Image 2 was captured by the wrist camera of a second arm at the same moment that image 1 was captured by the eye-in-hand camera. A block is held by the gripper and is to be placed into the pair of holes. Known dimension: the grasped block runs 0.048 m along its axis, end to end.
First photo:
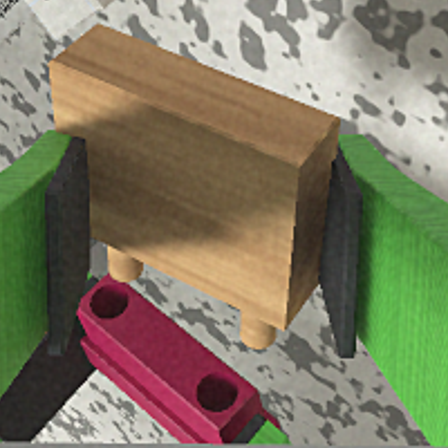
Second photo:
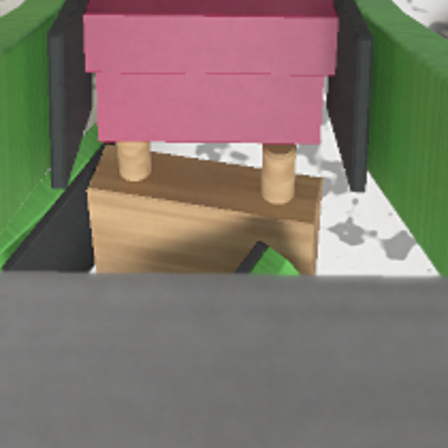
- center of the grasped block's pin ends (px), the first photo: (190, 303)
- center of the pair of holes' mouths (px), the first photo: (161, 345)
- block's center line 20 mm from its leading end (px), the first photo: (190, 222)
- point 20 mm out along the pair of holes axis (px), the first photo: (138, 288)
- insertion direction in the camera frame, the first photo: [0.14, 0.61, 0.78]
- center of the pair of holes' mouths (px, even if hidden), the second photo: (209, 129)
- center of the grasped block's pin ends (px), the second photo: (204, 133)
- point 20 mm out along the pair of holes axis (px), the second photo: (208, 228)
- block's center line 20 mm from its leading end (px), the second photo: (206, 209)
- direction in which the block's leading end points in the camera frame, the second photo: [0.00, -0.81, -0.58]
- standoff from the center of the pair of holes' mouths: 5.2 mm
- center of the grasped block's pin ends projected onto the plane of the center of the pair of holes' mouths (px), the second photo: (204, 108)
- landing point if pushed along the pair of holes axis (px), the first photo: (194, 317)

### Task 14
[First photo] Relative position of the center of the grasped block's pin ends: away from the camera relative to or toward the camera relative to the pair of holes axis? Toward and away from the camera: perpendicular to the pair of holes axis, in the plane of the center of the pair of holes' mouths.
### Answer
away

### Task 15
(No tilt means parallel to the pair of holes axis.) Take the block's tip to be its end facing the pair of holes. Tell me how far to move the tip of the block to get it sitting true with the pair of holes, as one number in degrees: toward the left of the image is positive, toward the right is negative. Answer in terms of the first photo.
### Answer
-12°

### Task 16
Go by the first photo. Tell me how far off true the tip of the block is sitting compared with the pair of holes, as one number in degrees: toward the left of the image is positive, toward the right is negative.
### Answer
12°

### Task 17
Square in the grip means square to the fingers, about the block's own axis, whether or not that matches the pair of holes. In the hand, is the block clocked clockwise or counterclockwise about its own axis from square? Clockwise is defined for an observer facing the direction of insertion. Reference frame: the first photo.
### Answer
clockwise

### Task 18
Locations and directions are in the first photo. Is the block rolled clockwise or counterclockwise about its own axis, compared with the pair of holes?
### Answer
counterclockwise

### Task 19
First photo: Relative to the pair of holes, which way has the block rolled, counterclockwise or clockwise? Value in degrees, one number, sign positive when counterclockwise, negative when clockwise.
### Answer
+12

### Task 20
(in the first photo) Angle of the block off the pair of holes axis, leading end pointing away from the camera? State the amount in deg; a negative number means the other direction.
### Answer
-8

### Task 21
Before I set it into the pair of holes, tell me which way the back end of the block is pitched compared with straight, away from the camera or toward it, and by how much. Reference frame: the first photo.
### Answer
Away from the camera by 8°

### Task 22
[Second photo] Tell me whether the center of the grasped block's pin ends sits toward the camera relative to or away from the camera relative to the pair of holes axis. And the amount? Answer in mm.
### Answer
away, 7.7 mm

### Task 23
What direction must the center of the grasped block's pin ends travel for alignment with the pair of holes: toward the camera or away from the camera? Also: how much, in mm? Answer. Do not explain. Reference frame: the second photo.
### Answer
toward, 7.7 mm

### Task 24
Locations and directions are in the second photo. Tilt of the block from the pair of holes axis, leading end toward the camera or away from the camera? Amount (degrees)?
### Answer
toward, 15°

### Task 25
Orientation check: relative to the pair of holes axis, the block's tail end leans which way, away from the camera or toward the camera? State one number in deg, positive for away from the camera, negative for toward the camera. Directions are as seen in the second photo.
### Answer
+15
